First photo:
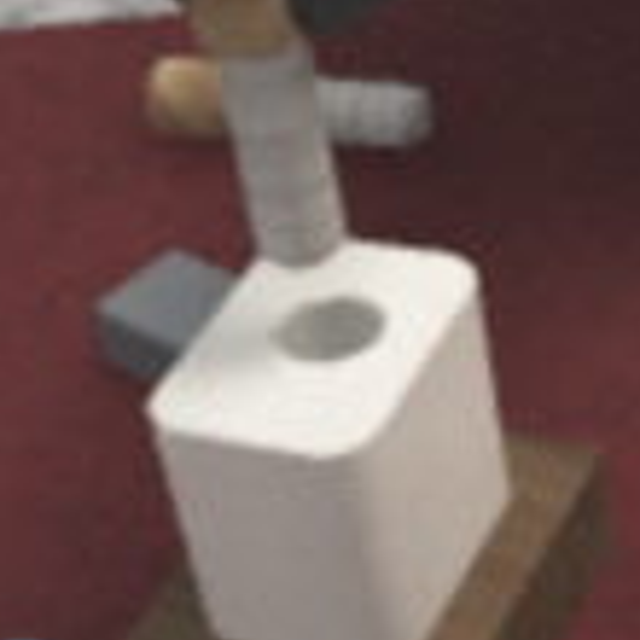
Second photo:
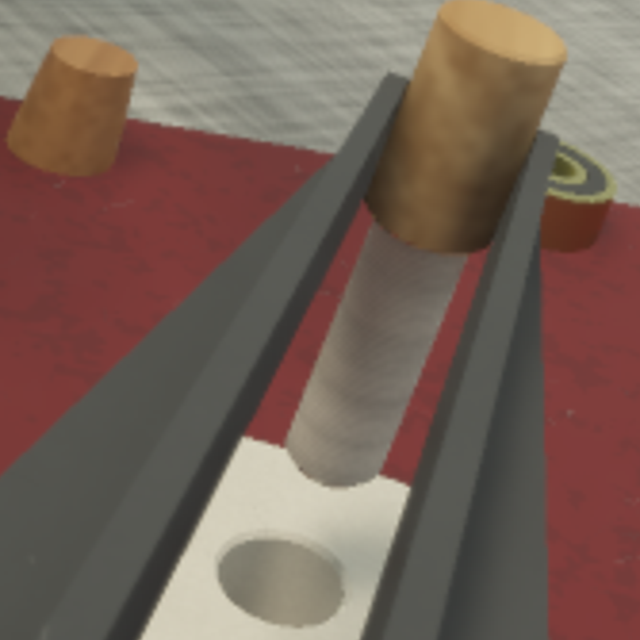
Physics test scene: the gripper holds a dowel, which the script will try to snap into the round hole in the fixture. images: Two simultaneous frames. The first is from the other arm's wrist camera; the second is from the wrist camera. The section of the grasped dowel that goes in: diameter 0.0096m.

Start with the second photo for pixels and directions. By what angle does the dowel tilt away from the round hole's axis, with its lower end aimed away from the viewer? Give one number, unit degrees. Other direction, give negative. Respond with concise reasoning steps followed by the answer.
If it were straight, the dowel would be seen about 57° from end-on
It's seen about 57° from end-on
Its upper end leans 57 - 57 = 0°
Final answer: 0
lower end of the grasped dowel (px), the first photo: [303, 251]
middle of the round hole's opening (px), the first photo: [330, 326]
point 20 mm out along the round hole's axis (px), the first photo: [298, 176]
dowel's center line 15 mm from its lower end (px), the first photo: [279, 132]
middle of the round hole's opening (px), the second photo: [283, 576]
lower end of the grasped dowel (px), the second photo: [329, 464]
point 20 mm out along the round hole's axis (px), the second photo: [355, 397]
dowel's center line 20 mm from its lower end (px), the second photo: [401, 285]
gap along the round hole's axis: 11.5 mm
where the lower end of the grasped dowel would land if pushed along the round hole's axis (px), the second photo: [288, 565]
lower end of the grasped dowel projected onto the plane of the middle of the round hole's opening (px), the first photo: [321, 335]

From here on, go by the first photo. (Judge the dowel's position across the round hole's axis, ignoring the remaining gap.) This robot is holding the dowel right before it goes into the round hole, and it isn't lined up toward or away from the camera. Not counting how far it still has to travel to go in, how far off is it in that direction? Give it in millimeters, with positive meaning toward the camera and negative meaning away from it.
+1.3 mm

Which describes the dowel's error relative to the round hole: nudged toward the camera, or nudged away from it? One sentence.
It's nudged toward the camera.
